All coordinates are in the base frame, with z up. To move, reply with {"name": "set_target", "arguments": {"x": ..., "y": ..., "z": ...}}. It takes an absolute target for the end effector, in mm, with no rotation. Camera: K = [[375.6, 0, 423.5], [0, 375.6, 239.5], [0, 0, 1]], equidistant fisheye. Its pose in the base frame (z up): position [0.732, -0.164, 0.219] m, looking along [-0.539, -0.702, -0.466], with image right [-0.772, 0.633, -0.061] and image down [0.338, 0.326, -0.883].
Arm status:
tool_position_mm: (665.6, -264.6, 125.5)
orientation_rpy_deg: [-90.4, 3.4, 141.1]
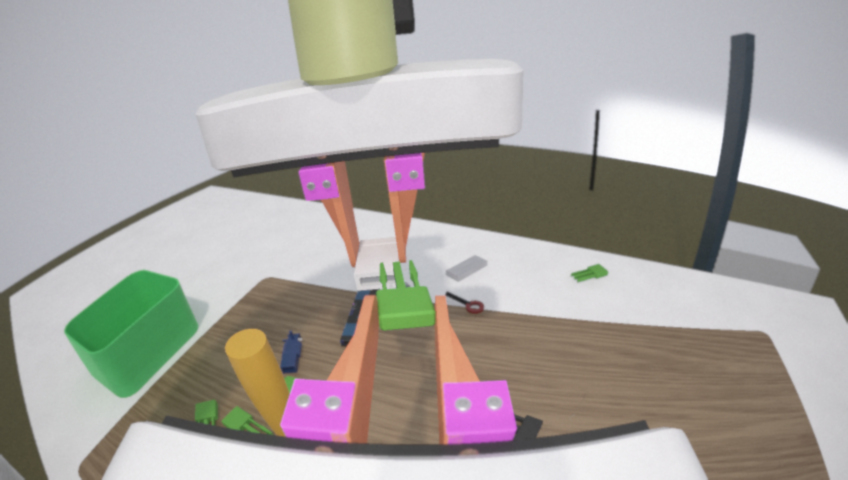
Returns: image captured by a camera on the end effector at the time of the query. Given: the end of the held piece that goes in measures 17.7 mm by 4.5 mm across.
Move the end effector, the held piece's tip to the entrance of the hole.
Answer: {"name": "set_target", "arguments": {"x": 668.0, "y": -281.6, "z": 109.2}}
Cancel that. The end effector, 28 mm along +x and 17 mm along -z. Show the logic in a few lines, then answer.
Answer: Now at (665.6, -264.6, 125.5)
Move by (28.0, 0.0, -17.0)
x: 665.6 + 28.0 = 693.6
y: -264.6 + 0.0 = -264.6
z: 125.5 - 17.0 = 108.5
=> {"name": "set_target", "arguments": {"x": 693.6, "y": -264.6, "z": 108.5}}
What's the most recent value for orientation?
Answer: [-90.4, 3.4, 141.1]
